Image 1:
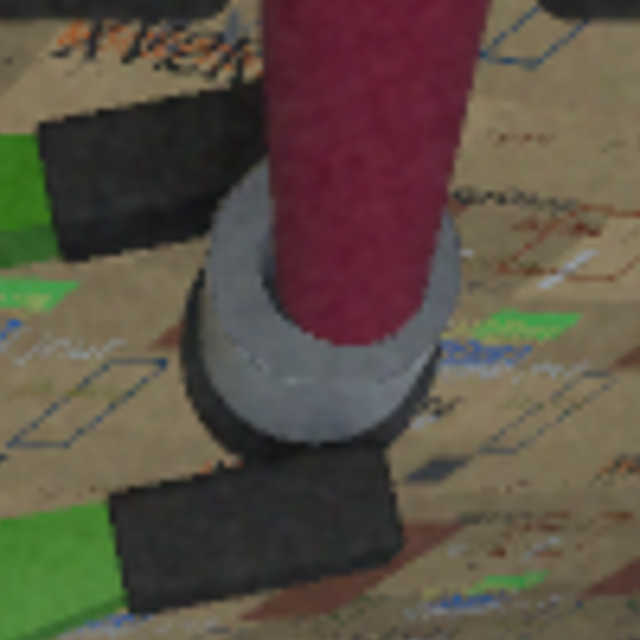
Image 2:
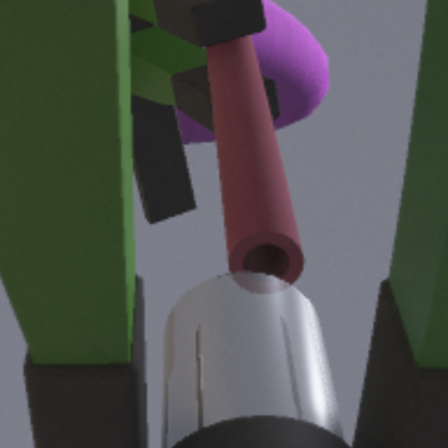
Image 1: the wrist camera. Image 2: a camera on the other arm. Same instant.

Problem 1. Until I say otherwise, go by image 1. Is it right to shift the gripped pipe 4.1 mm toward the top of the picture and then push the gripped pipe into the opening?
No. Tilt the gripped pipe's back end 3° to the right, pivoting on its tip. Then make that move, and slide it straight in.
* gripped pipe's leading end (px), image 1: (352, 270)
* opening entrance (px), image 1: (334, 262)
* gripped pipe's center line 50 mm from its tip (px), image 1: (371, 26)
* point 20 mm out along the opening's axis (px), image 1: (357, 191)
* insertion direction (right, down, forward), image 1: [-0.01, 0.34, 0.94]
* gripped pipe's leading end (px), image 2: (266, 263)
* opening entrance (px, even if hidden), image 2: (242, 337)
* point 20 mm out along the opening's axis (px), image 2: (233, 252)
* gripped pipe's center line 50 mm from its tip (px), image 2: (240, 109)
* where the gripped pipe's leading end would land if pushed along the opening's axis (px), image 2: (277, 331)
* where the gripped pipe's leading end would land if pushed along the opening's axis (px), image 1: (334, 319)
